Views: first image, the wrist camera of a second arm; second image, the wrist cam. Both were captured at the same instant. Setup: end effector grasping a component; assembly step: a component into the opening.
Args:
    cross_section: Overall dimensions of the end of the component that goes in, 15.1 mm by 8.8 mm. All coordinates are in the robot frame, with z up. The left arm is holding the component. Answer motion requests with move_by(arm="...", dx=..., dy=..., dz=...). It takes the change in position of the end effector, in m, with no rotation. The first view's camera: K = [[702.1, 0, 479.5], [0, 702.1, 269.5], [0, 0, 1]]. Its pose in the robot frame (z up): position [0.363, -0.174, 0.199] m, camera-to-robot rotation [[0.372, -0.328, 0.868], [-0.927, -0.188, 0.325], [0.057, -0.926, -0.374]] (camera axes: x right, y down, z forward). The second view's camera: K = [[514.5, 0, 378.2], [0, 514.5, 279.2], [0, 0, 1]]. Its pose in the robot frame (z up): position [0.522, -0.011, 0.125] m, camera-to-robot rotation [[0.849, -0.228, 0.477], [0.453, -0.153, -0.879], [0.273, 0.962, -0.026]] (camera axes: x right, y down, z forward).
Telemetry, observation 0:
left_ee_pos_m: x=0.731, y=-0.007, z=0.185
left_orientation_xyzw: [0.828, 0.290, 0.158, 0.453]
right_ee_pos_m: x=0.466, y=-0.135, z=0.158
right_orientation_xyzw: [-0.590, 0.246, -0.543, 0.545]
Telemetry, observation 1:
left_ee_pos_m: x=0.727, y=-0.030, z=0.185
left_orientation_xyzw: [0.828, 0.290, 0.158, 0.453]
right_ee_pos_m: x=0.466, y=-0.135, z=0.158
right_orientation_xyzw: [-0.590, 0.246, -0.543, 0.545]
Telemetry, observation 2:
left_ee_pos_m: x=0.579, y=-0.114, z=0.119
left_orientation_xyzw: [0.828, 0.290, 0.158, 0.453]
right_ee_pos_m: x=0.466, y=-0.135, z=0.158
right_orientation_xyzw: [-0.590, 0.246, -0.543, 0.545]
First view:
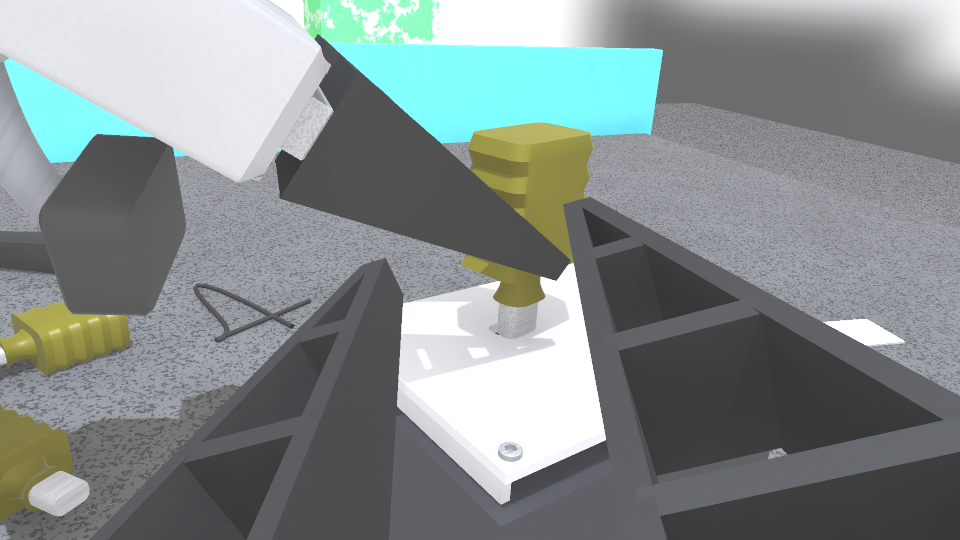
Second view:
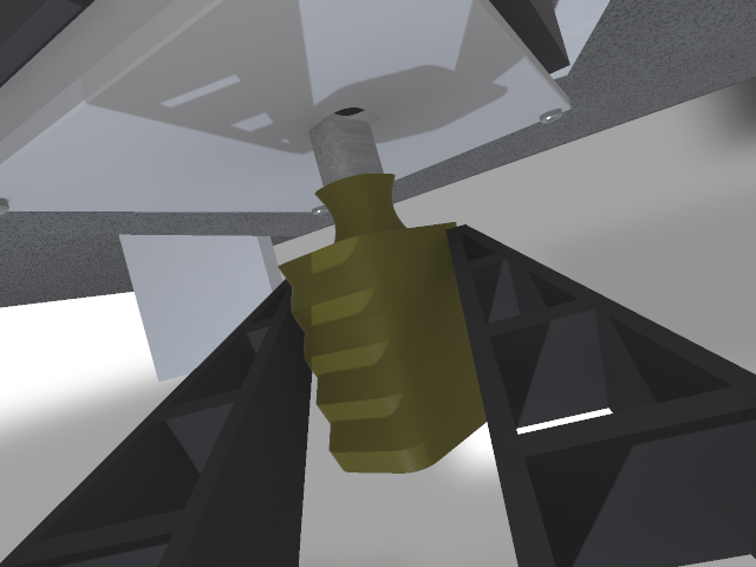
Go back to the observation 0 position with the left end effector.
move_by(arm="left", dx=0.152, dy=0.107, dz=0.066)
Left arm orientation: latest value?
[0.828, 0.290, 0.158, 0.453]
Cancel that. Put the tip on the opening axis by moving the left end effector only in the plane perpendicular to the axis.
move_by(arm="left", dx=0.002, dy=0.003, dz=0.000)
